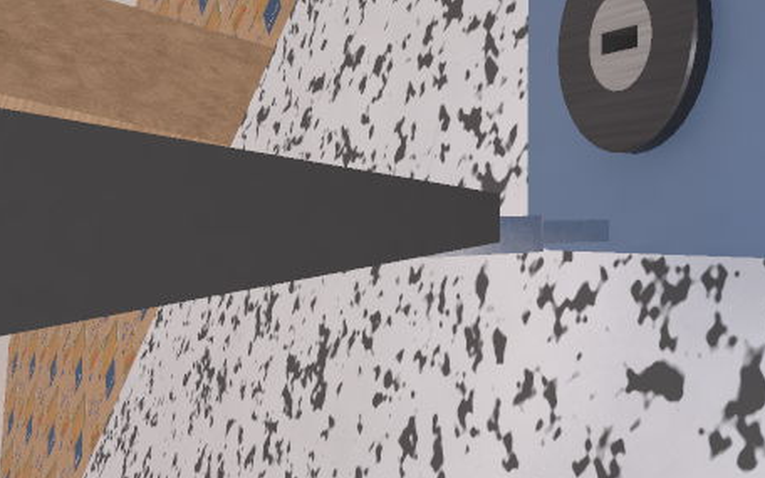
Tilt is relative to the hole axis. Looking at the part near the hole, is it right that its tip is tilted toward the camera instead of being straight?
No

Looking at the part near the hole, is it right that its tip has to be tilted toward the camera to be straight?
Yes

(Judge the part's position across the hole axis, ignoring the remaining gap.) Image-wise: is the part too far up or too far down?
Too far down

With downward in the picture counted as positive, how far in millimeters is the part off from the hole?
+24 mm

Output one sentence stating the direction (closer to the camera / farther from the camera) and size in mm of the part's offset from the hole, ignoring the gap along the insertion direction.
The part is 8 mm closer to the camera.
